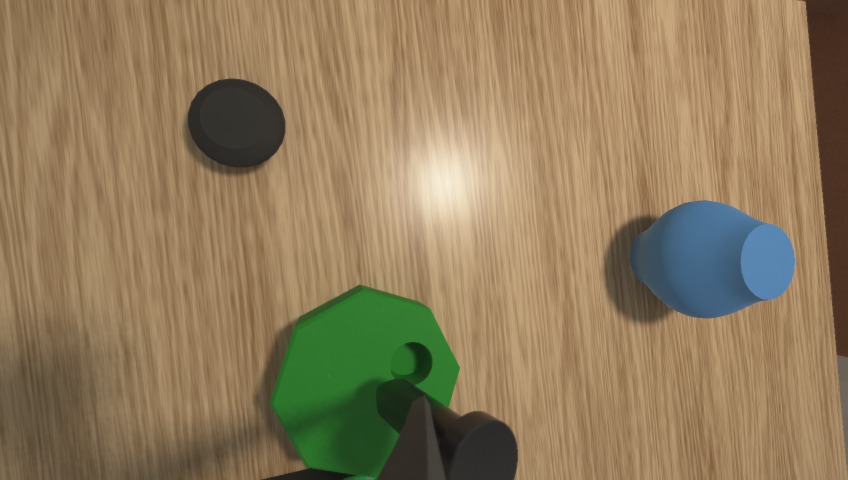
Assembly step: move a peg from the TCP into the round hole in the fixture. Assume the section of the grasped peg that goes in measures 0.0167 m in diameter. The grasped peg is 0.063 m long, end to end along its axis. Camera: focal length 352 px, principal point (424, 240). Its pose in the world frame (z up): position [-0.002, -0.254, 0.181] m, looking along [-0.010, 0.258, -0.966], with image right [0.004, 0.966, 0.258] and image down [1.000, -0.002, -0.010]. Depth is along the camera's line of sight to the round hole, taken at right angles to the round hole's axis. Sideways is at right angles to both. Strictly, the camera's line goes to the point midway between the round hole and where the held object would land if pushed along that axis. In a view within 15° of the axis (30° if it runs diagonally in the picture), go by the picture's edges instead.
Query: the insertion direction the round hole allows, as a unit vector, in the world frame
[0.00, 0.00, -1.00]
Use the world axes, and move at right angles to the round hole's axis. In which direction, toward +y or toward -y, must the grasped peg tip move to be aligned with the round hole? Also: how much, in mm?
+y, 13.8 mm
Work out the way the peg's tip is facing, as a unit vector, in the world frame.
[0.00, -0.31, -0.95]
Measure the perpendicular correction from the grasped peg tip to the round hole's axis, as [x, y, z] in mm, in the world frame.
[-7.5, 13.8, 0.0]
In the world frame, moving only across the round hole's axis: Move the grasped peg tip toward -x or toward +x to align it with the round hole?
-x
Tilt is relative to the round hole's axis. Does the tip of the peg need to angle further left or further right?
Further right
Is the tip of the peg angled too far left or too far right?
Too far left
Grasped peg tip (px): (384, 390)
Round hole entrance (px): (411, 363)
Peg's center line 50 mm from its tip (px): (457, 447)
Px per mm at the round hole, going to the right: 2.2
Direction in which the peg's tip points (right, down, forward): [-0.54, 0.01, 0.84]
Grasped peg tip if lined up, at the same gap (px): (415, 370)
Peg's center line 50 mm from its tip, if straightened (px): (410, 460)
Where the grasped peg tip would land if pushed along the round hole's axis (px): (381, 383)
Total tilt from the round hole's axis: 18°
